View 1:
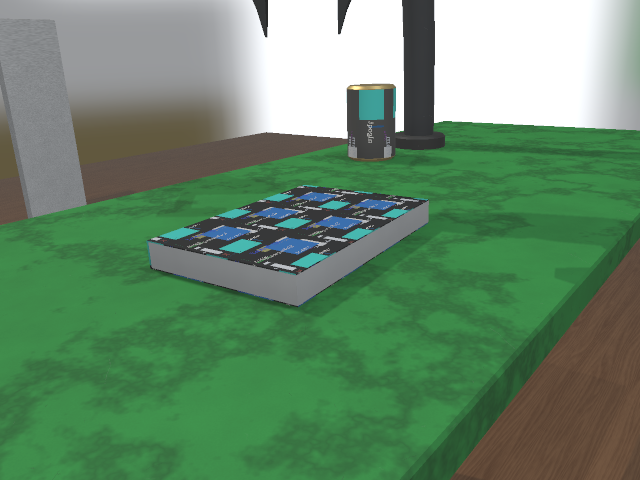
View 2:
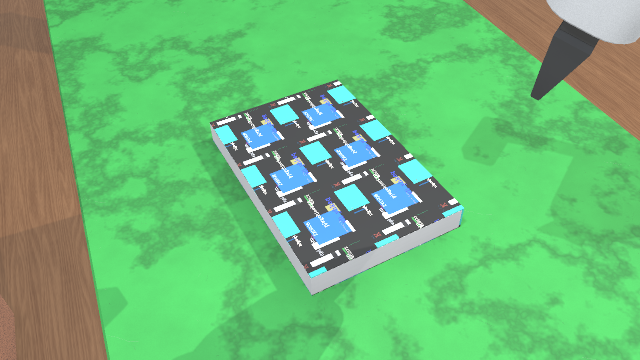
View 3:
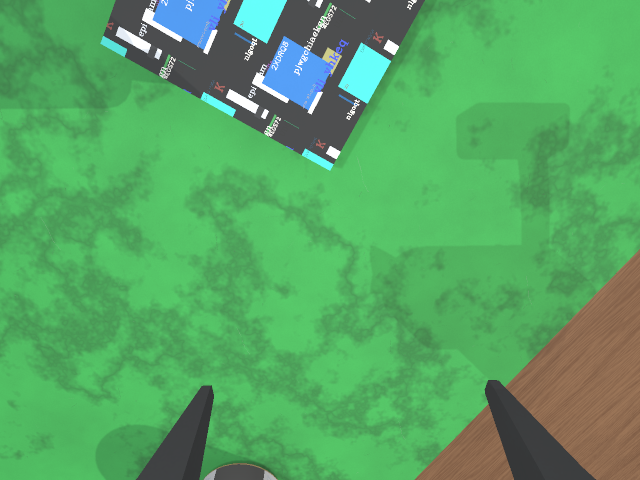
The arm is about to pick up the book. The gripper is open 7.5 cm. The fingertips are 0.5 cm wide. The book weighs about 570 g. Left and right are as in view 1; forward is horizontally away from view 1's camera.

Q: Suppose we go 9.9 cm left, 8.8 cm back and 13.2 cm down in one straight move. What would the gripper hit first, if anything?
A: Nothing
